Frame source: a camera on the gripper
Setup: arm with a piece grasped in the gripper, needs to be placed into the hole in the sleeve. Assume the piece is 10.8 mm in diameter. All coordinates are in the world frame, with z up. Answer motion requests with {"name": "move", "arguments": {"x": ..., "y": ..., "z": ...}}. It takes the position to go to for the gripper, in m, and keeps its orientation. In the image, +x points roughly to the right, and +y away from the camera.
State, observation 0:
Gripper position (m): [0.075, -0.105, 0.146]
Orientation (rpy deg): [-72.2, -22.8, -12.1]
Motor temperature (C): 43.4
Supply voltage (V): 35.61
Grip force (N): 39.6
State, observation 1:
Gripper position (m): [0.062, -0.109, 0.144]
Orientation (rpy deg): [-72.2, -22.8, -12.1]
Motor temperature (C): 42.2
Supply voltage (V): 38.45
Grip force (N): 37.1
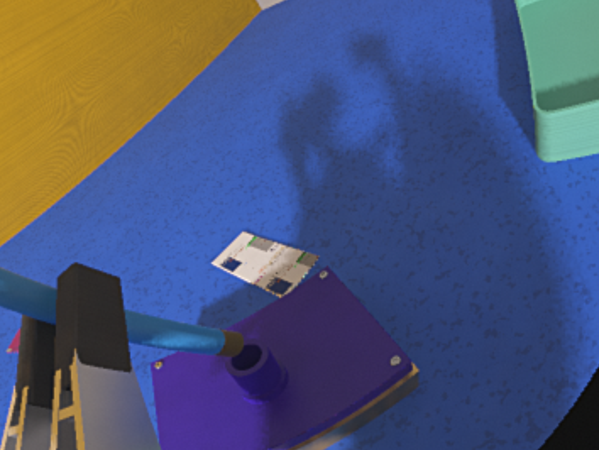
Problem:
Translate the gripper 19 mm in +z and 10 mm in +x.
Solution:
{"name": "move", "arguments": {"x": 0.072, "y": -0.109, "z": 0.163}}
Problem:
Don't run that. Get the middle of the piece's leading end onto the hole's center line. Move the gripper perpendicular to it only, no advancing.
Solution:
{"name": "move", "arguments": {"x": 0.062, "y": -0.105, "z": 0.144}}
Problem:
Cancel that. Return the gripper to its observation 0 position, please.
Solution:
{"name": "move", "arguments": {"x": 0.075, "y": -0.105, "z": 0.146}}
